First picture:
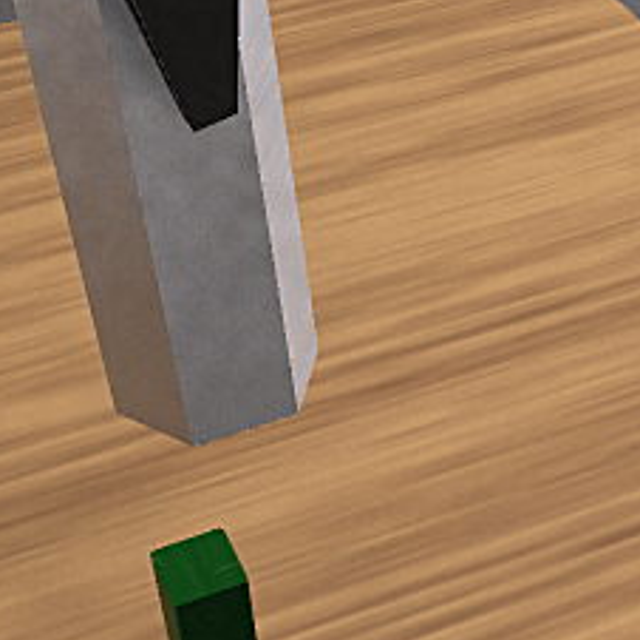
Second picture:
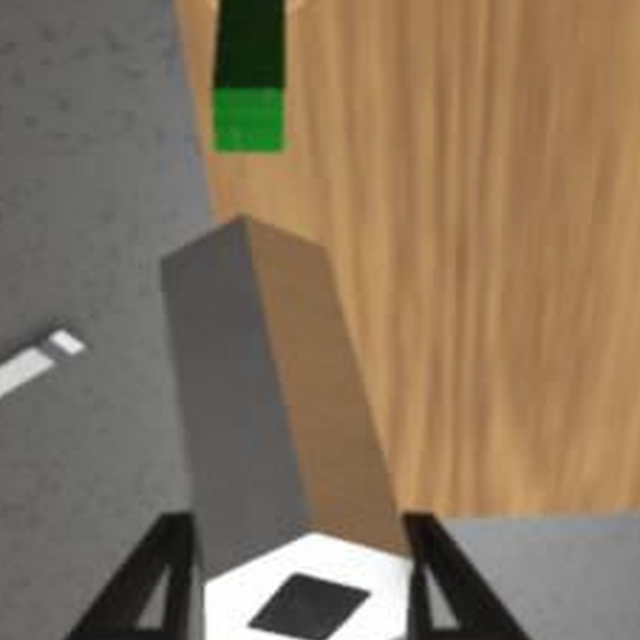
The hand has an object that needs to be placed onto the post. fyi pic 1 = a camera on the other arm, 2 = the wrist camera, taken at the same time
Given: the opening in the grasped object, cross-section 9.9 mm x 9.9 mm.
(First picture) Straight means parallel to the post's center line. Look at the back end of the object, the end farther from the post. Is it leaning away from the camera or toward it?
Away

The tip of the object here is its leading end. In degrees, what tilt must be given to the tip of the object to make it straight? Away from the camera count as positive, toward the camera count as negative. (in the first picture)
+9°

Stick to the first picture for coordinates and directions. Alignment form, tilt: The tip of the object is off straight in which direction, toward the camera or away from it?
The tip is off straight by 9° toward the camera.

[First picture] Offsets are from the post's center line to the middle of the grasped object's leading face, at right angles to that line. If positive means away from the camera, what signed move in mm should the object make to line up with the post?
-1.1 mm

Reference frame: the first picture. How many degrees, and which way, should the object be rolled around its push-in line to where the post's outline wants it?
32° counterclockwise.

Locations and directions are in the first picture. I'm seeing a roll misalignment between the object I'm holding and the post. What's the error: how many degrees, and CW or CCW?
32° CW

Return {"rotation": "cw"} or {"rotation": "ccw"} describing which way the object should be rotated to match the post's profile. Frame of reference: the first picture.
{"rotation": "ccw"}

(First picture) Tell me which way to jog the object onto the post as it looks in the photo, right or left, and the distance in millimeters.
Left, 5.6 millimeters

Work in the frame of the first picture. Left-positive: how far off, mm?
-5.6 mm

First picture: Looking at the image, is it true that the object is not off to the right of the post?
No

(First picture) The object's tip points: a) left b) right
b

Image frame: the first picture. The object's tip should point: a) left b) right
a

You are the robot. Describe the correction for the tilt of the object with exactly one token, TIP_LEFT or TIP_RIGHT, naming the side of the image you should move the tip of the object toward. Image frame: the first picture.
TIP_LEFT
